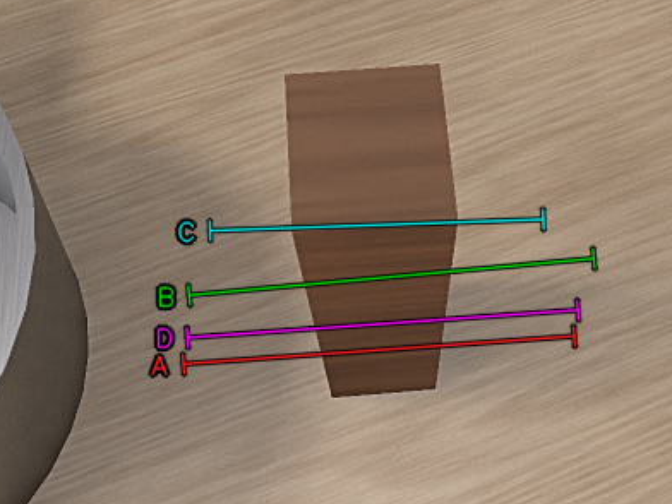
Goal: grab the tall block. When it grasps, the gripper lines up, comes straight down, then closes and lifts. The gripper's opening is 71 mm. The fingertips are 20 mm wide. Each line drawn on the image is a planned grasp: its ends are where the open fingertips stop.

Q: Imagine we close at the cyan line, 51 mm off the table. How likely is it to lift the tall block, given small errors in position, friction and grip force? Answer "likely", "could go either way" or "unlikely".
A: likely
